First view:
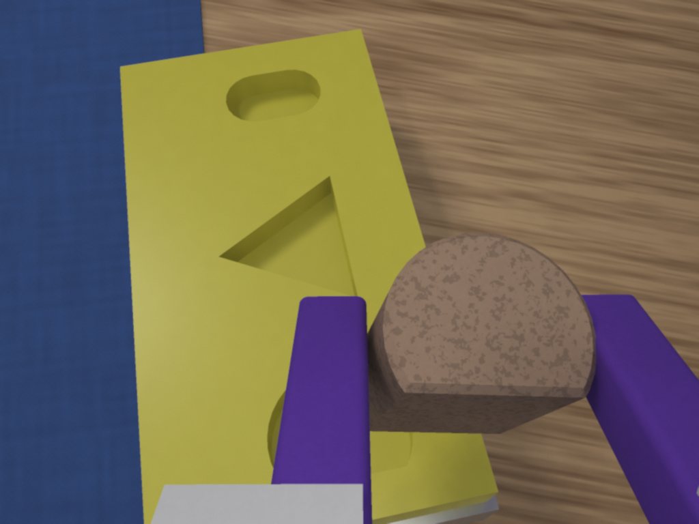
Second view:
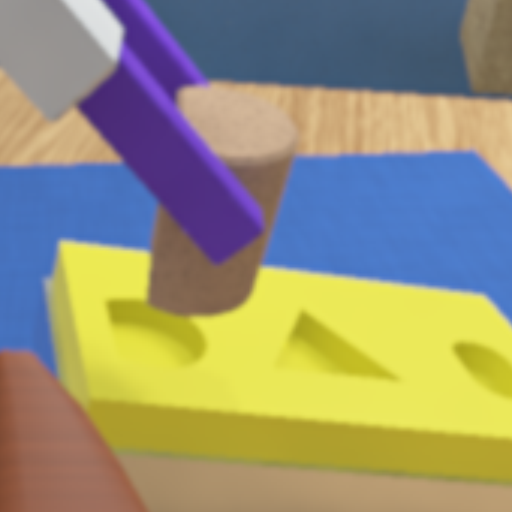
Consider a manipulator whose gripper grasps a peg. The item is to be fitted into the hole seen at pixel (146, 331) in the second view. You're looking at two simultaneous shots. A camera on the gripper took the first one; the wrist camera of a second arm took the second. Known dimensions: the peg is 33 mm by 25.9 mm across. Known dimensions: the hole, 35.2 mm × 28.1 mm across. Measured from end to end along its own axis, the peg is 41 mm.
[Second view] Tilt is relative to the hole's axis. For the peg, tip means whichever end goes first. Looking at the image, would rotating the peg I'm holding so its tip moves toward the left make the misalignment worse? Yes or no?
No
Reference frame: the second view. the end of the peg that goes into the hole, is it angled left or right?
right
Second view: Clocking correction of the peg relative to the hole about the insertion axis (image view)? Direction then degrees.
CCW 12 deg
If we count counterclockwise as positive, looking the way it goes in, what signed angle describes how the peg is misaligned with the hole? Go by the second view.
-12°
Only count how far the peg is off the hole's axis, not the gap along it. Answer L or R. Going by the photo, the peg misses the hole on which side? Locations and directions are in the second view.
R
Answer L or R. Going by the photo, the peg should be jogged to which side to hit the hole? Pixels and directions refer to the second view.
L
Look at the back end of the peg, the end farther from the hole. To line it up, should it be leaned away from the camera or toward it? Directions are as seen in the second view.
Away
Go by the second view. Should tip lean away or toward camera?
toward
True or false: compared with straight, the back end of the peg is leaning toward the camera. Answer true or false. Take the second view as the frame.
true
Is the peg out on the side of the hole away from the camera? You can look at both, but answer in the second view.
No
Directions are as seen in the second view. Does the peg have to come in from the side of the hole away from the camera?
No
